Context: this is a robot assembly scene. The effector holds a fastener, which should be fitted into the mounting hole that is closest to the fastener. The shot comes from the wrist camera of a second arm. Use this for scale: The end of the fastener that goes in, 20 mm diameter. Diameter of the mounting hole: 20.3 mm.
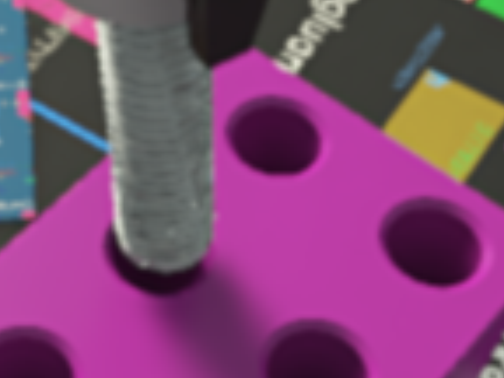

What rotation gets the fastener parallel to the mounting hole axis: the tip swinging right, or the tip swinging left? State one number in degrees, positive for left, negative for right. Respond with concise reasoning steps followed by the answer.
Tip at (166, 232)
50 mm back along its center line: (157, 75)
If it were straight, that would be at (189, 77)
The difference has a component of 31.8 px left
At about 5.68 px/mm, that's 31.8 / 5.68 = 5.6 mm
Its back end leans asin(5.6 / 50) = 6° that way, so its tip points right
Answer: 6
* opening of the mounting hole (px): (158, 249)
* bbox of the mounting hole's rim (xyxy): [110, 209, 207, 290]
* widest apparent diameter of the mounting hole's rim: 97 px
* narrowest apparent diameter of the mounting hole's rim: 80 px
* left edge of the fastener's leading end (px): (122, 229)
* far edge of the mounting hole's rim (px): (164, 210)
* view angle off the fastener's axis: 34°
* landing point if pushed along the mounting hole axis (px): (163, 249)
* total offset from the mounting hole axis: 1.1 mm
